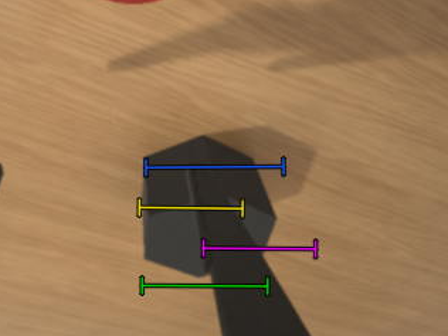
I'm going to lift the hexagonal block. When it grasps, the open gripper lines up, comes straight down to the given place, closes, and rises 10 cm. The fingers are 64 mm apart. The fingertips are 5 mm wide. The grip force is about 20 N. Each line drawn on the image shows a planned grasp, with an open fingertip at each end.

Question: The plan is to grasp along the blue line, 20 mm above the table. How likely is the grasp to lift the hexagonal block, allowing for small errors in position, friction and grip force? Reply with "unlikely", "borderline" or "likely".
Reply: unlikely
